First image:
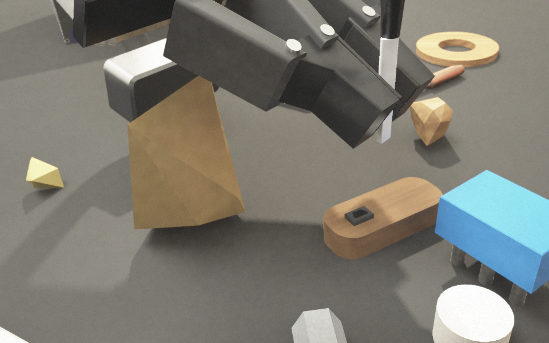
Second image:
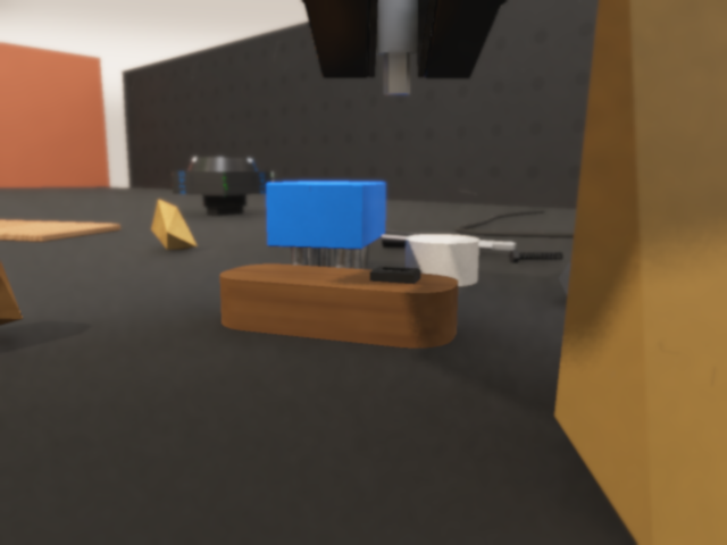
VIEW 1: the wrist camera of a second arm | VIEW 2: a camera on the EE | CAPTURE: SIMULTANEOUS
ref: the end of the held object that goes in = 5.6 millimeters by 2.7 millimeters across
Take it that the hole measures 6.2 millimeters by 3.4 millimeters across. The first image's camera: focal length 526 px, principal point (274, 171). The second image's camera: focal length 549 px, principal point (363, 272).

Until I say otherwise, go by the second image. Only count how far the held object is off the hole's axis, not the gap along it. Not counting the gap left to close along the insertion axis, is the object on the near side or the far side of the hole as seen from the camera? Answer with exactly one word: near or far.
far

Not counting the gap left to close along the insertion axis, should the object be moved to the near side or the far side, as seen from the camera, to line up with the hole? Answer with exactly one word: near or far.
near

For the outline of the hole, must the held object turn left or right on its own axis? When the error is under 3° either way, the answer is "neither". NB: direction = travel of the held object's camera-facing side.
Left

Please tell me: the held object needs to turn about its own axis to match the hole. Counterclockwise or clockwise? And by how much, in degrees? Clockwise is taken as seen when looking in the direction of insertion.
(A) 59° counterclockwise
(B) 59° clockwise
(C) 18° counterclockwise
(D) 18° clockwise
D
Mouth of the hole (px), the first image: (359, 213)
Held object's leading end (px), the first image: (382, 139)
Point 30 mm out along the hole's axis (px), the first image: (361, 144)
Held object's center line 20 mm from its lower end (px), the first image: (386, 83)
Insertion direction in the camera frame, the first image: [0.06, 0.83, 0.56]
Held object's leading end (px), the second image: (397, 94)
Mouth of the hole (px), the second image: (395, 269)
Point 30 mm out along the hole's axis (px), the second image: (398, 115)
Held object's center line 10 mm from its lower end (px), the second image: (397, 42)
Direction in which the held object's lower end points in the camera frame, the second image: [0.01, 0.98, 0.18]
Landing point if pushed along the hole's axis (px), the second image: (394, 262)
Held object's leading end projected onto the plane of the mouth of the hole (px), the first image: (377, 222)
